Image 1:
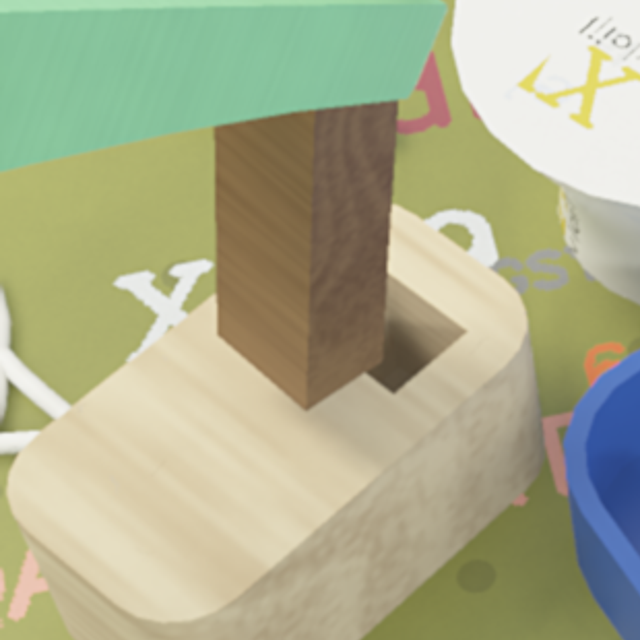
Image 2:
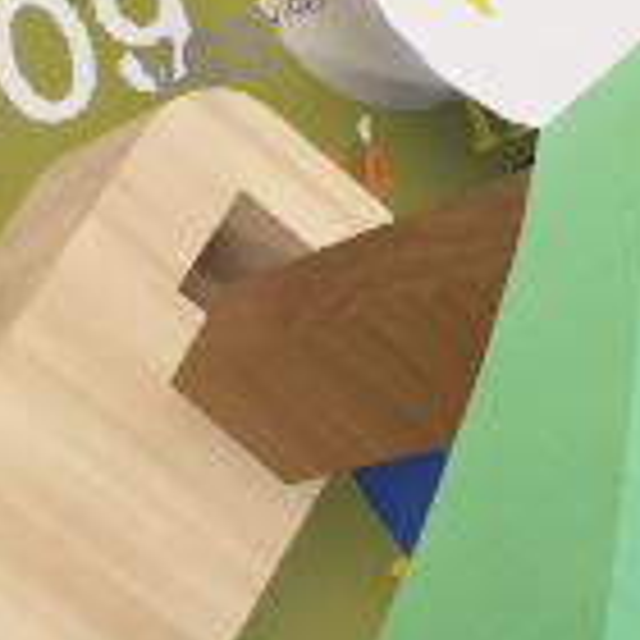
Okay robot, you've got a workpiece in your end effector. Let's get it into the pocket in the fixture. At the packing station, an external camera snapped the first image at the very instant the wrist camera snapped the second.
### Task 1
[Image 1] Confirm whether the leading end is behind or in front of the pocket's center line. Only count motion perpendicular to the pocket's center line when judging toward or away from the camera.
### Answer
in front
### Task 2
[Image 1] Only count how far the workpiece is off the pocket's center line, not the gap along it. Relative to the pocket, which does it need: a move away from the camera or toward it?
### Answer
away
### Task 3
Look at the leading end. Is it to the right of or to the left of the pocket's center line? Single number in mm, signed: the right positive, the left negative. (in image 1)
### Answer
-9.8
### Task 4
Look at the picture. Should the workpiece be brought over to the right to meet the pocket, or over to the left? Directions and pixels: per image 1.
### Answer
right
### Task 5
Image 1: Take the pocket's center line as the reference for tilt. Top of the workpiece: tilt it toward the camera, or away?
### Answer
Toward
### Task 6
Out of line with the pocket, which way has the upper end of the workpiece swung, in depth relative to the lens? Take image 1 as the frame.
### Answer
Away from the lens
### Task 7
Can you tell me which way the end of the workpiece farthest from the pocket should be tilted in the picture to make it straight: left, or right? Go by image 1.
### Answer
Left
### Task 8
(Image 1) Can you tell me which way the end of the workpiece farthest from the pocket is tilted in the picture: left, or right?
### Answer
Right
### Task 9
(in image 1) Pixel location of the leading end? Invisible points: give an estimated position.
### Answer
x=299, y=348
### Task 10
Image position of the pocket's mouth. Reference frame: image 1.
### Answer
x=384, y=327
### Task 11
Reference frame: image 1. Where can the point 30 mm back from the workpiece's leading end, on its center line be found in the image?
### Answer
x=304, y=163
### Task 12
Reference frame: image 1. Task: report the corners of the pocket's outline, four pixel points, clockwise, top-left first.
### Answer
x=300, y=324, x=375, y=262, x=468, y=331, x=393, y=394
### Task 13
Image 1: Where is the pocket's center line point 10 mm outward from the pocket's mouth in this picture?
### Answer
x=372, y=275
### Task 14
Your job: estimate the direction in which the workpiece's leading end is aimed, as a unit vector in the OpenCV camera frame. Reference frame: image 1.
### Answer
[-0.22, 0.61, 0.76]
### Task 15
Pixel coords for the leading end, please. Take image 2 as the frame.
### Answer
x=255, y=385
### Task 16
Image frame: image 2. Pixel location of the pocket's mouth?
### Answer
x=271, y=289
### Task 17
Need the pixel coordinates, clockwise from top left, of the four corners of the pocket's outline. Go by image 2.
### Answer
x=241, y=187, x=361, y=288, x=301, y=390, x=176, y=289
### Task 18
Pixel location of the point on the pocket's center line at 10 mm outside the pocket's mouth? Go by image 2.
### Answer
x=324, y=273
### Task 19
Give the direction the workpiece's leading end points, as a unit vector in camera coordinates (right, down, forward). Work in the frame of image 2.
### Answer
[-0.68, 0.29, 0.68]
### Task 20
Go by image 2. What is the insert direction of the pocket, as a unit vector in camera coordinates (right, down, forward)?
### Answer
[-0.56, 0.22, 0.80]
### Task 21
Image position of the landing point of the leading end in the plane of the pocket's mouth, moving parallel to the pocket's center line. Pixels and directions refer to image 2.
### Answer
x=211, y=394
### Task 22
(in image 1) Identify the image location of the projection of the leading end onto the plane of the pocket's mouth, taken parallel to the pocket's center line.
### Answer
x=311, y=392
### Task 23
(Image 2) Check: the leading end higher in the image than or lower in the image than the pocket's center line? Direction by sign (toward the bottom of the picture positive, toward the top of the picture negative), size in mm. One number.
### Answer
+8.0
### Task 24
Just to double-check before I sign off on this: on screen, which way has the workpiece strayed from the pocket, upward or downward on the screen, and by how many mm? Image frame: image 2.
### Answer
Downward, 8.0 mm
